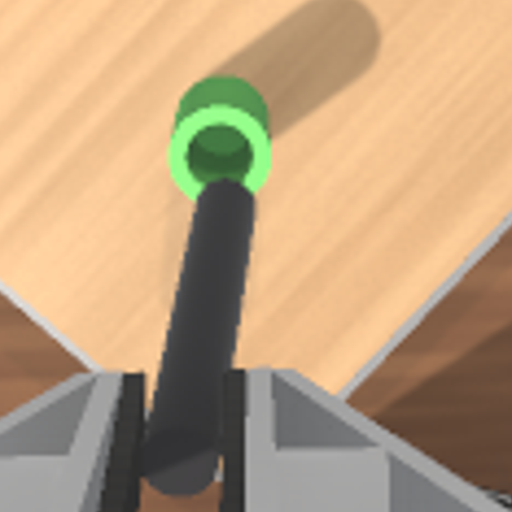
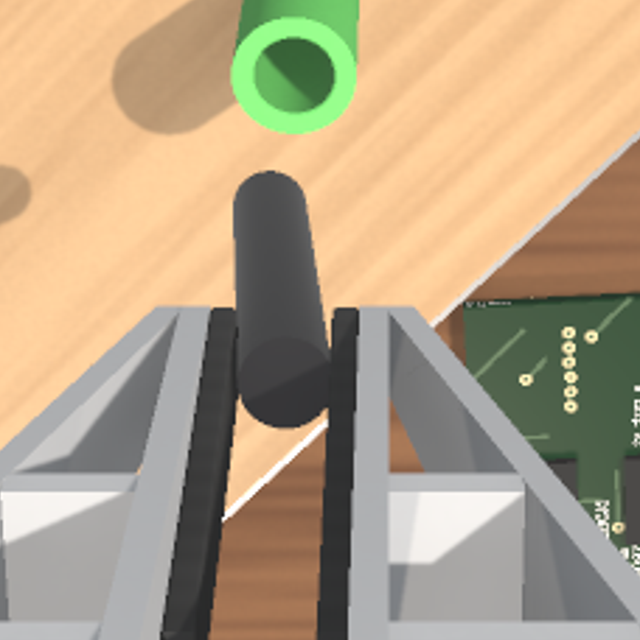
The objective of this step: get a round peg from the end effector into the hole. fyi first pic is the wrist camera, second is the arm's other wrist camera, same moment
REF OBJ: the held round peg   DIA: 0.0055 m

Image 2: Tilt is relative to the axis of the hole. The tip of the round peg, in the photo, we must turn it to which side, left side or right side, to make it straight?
right
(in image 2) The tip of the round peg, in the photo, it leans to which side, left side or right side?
left
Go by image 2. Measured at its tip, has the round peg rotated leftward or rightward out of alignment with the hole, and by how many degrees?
Leftward, 3°
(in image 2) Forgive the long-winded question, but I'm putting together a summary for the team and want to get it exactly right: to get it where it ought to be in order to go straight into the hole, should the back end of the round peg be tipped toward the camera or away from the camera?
Away
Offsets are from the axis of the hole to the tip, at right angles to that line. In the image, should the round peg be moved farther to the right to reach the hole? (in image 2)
Yes
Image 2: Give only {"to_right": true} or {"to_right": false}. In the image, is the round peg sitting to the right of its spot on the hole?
{"to_right": false}
